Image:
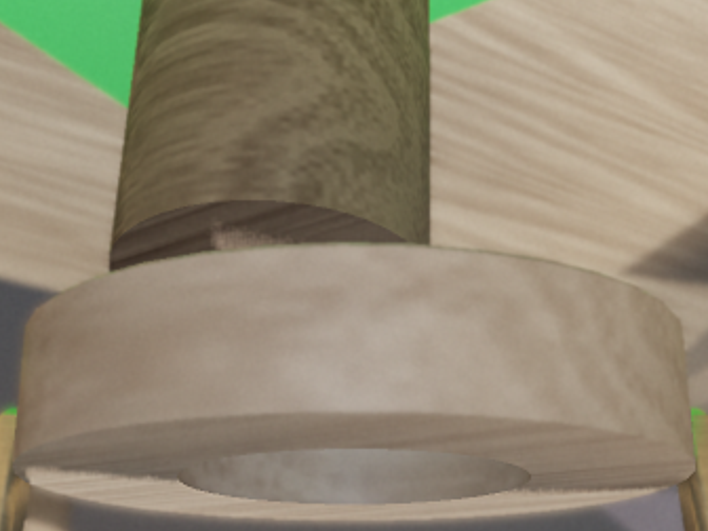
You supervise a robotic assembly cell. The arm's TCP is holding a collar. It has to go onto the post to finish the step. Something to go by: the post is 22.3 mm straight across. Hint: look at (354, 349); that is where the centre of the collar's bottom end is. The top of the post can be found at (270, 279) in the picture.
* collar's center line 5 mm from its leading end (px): (354, 422)
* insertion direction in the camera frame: [0.03, -0.89, 0.45]
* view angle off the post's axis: 64°
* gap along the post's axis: 5 mm
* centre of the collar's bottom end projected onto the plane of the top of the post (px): (356, 277)
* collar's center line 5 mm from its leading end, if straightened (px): (352, 420)
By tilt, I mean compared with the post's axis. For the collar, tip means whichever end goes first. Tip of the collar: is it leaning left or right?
Left.
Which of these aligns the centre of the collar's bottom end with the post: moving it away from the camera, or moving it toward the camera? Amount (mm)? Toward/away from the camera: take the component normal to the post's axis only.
away, 1 mm
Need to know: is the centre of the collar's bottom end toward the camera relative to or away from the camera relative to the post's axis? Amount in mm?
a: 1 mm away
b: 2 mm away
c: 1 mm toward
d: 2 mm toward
c
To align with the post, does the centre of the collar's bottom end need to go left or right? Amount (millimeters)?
left, 6 mm
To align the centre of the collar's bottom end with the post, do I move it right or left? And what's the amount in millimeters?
left, 6 mm
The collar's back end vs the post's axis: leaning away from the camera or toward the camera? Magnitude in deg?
away, 8°
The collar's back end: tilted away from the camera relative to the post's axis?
yes
